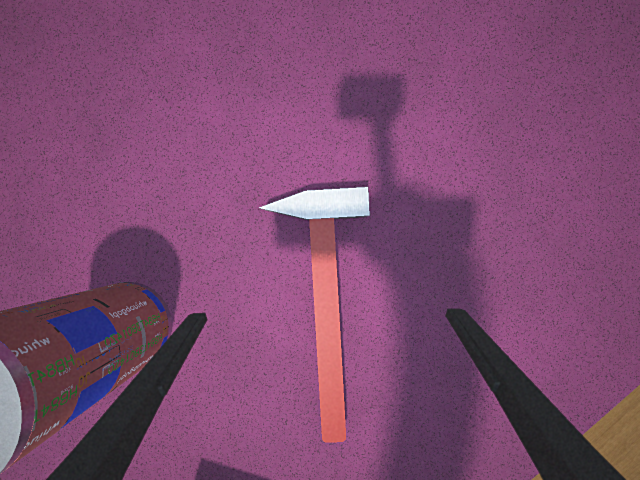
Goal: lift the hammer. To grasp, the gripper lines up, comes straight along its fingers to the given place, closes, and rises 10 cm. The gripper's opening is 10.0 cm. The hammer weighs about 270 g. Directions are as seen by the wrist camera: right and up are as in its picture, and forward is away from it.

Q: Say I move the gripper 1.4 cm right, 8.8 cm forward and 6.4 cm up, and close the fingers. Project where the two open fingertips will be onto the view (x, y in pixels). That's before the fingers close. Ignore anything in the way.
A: (276, 198) and (408, 194)

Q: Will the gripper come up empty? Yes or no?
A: Yes

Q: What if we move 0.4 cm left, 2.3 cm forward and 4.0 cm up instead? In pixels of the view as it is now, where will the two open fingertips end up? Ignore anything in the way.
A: (219, 223) and (415, 219)

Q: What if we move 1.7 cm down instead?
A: (206, 356) and (445, 352)
